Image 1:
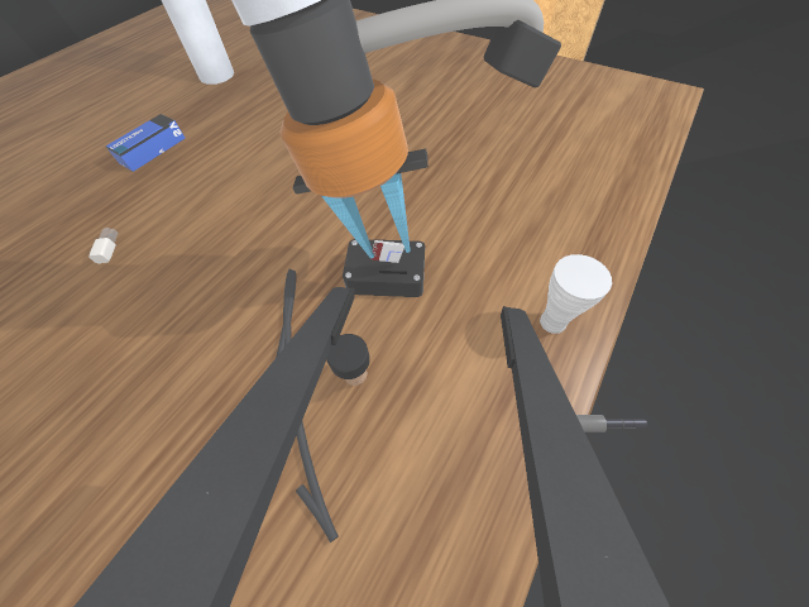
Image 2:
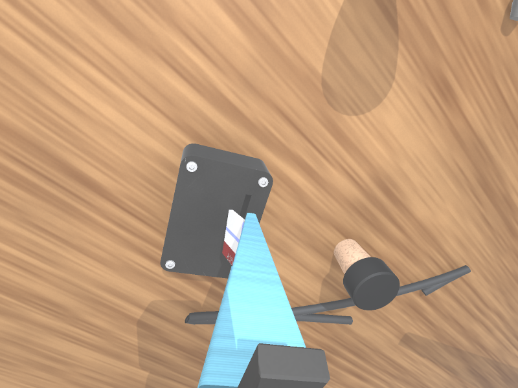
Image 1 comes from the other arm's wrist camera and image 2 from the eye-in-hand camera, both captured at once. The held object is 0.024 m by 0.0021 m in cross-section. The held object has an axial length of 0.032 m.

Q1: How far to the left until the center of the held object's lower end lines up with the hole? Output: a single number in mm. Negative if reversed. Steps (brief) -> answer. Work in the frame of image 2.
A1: Leading end at (227, 231), hole at (242, 215)
Gap along the axis ≈ 7.3 mm
Pushed straight in, it lands at (226, 224)
Its miss has a component of 17.6 px to the left
Scale that way ≈ 1.85 px/mm
Offset = 17.6 / 1.85 = 9.5 mm
So: -9.5

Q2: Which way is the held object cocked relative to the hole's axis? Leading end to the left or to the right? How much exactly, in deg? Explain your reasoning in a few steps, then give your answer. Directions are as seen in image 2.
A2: Leading end at (227, 231)
10 mm back along its center line: (234, 238)
If it were straight, that would be at (228, 242)
The difference has a component of 5.9 px to the right
At about 2.04 px/mm, that's 5.9 / 2.04 = 2.9 mm
Its rear end leans asin(2.9 / 10) = 17° that way, so its leading end points to the left
So: Left, 17°

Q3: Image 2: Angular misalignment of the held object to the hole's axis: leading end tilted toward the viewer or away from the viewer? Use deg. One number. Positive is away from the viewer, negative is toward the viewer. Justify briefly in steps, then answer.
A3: Leading end at (227, 231)
10 mm back along its center line: (234, 238)
If it were straight, that would be at (228, 242)
The difference has a component of 2.0 px toward the viewer
At about 1.68 px/mm, that's 2.0 / 1.68 = 1.2 mm
Its rear end leans asin(1.2 / 10) = 7° that way, so its leading end points away from the viewer
So: 7

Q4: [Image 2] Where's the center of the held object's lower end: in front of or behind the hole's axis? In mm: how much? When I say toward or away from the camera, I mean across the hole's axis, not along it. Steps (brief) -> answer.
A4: Image 2: leading end at (227, 231), hole at (242, 215)
Image 1: leading end at (384, 260), hole at (392, 272)
Let g be the gap along the axis, d the offset away from image 2's camera, and s the offset to the right in image 2
s ≈ -9.5 mm
In image 2 it looks 6.4 mm out along the axis: 0.5 g + 0.87 d + 0.05 s = 6.4
In image 1 it looks 11.0 mm out along the axis: 0.61 g - 0.2 d - 0.77 s = 11.0
Solving: g = 7.3 mm, d = 3.7 mm
So: Behind, 3.7 mm
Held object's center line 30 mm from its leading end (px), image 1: (389, 244)
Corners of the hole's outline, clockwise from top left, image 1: (378, 270), (407, 271), (406, 274), (378, 273)
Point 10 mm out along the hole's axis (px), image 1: (392, 265)
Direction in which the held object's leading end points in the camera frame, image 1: [-0.18, 0.31, 0.93]
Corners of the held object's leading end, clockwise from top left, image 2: (228, 209), (232, 209), (225, 252), (222, 252)
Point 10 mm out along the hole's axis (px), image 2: (244, 224)
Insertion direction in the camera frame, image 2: [-0.17, -0.43, 0.89]
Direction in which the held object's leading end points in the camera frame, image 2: [-0.43, -0.24, 0.87]
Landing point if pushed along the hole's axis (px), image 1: (385, 265)

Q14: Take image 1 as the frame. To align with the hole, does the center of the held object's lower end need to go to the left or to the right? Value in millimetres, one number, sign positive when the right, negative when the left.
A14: 5.9

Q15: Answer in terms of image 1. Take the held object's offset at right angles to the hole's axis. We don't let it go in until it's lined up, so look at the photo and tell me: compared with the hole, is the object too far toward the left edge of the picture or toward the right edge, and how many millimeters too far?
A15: Toward the left edge, 5.9 mm
